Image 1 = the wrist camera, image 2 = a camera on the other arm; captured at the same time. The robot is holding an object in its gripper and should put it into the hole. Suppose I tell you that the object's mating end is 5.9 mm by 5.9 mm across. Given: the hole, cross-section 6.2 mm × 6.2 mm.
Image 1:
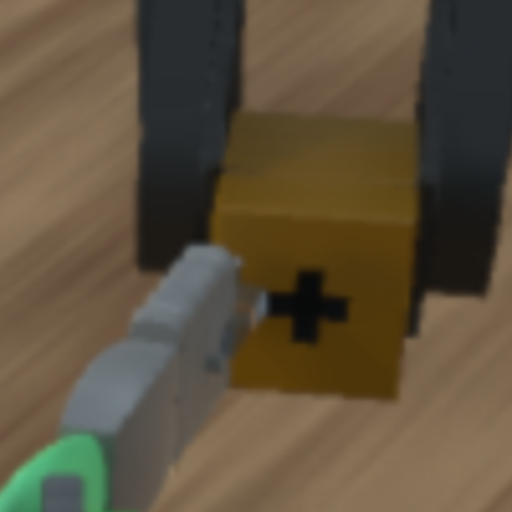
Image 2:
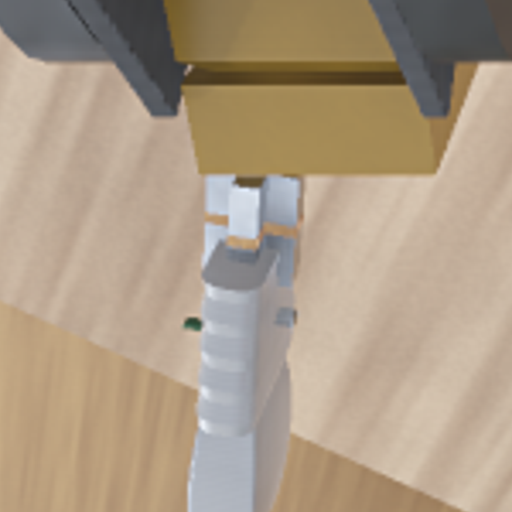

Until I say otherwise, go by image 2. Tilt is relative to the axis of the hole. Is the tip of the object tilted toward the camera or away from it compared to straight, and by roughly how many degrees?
Toward the camera, 5°

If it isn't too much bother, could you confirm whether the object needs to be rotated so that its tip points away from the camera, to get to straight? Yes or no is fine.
Yes

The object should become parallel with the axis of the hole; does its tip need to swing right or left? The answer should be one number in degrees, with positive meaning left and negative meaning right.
11

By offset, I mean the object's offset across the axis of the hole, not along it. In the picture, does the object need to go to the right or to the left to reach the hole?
It needs to go to the right.
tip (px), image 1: (228, 292)
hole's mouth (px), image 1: (307, 306)
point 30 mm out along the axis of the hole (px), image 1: (288, 488)
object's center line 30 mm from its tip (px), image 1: (98, 467)
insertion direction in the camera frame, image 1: [0.15, -0.48, 0.86]
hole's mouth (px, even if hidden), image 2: (347, 118)
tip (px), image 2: (257, 164)
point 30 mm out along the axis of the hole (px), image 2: (404, 471)
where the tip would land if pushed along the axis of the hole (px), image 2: (251, 132)
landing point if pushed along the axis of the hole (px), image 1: (230, 280)

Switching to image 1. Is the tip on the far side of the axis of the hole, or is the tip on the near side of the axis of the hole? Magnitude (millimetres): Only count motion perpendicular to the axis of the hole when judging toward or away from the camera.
near side, 1.3 mm
